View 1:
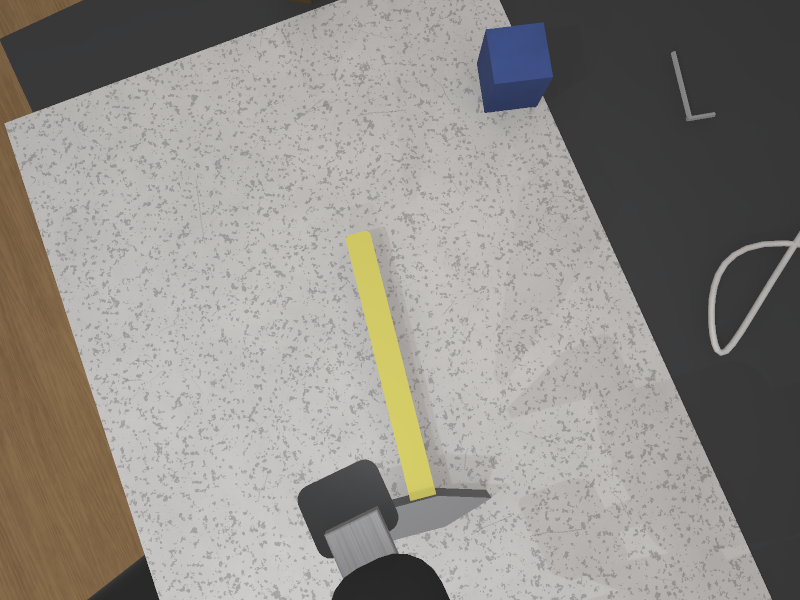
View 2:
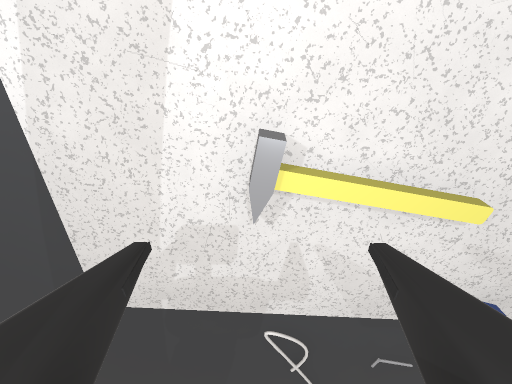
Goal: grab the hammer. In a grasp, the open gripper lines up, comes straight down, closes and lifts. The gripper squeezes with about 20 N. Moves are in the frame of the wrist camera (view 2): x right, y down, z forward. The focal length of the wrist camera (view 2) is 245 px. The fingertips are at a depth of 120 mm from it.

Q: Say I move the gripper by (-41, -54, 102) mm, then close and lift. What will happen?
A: A finger hits the hammer on the way in.

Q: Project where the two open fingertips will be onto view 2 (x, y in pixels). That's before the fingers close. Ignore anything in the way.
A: (153, 162) and (271, 162)

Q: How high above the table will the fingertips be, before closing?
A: 7 mm
